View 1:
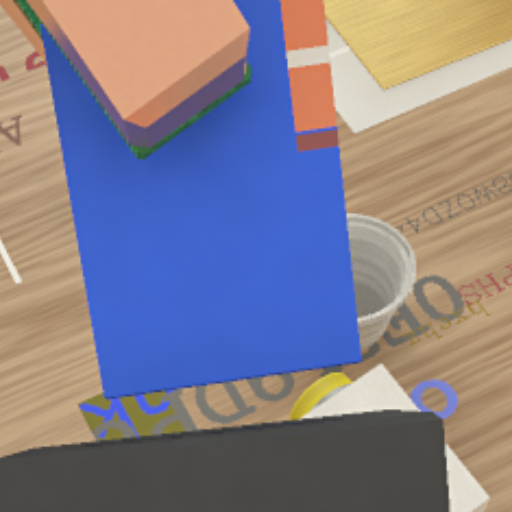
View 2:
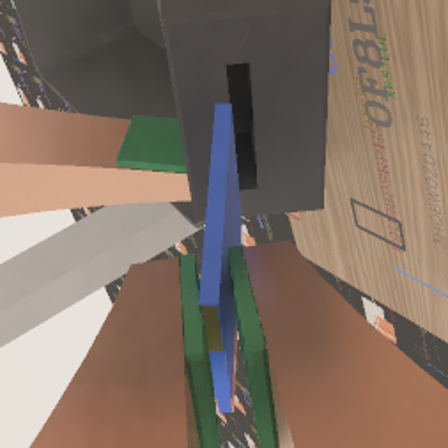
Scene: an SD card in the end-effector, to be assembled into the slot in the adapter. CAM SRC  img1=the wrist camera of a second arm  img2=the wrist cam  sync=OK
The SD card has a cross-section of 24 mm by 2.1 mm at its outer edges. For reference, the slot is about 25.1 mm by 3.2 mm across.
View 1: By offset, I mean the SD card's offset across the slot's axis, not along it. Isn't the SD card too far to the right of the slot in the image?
Yes
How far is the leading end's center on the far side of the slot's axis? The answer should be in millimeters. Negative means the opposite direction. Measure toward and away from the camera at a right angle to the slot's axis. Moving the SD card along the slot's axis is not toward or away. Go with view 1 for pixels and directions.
-2.3
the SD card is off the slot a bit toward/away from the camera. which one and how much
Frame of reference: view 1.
toward, 2.3 mm
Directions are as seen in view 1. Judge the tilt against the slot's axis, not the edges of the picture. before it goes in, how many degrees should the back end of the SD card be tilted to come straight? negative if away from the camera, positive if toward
-6.0°
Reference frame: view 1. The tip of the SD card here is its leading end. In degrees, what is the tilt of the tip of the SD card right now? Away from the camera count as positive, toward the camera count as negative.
+6.0°
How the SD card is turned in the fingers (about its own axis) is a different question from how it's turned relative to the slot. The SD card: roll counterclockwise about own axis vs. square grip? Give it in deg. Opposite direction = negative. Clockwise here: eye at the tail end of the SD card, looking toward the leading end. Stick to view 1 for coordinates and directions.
-0.3
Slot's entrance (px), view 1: (215, 432)
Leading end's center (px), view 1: (232, 380)
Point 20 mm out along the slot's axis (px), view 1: (191, 219)
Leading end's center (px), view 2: (229, 167)
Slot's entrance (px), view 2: (243, 132)
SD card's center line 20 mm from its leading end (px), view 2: (223, 280)
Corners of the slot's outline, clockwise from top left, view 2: (225, 64), (249, 62), (257, 188), (237, 190)
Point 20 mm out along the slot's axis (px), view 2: (254, 241)
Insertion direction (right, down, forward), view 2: [-0.05, -0.77, 0.63]
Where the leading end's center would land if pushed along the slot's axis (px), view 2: (227, 144)
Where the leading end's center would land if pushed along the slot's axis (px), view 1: (238, 430)
